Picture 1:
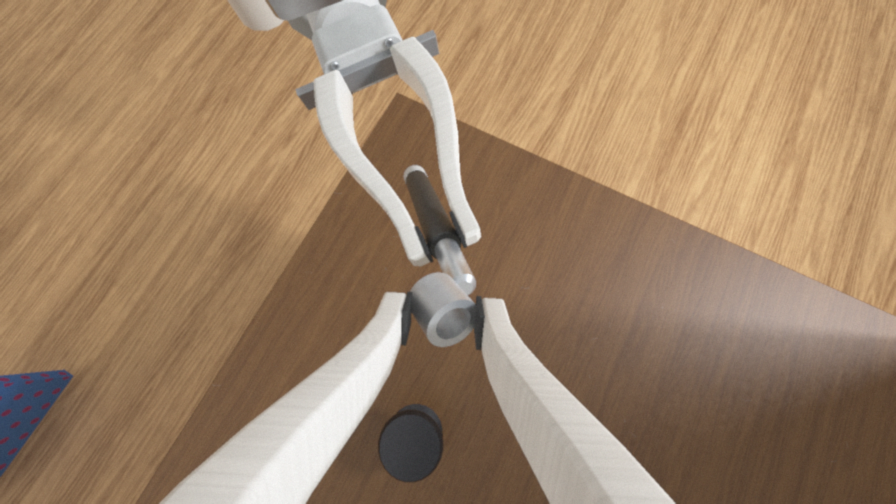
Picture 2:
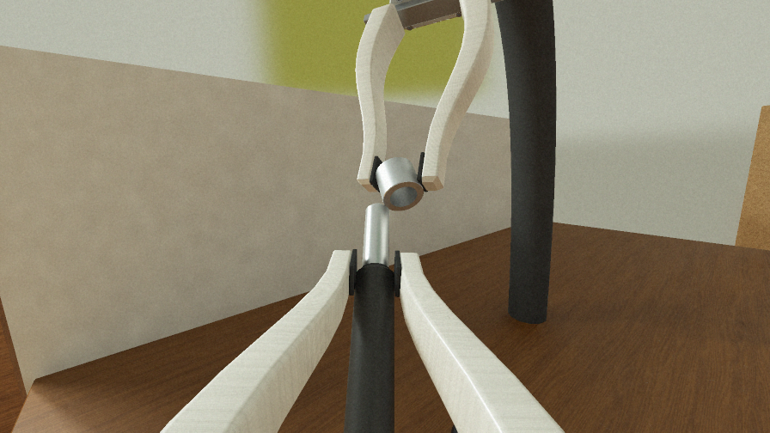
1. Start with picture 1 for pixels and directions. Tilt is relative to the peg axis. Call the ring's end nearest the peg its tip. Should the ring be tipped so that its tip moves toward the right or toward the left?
Its tip should move toward the right.
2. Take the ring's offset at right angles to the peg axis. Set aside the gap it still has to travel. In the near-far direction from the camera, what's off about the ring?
It's too near the camera.
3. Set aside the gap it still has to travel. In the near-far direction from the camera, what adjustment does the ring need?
Move it farther from the camera.
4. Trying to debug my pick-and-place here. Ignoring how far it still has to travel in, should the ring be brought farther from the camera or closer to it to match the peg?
Farther
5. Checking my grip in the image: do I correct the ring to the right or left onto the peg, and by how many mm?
Right, 13 mm
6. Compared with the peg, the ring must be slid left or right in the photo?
Right
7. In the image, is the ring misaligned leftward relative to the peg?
Yes
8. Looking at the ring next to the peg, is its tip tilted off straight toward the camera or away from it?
Its tip is tilted off toward the camera.
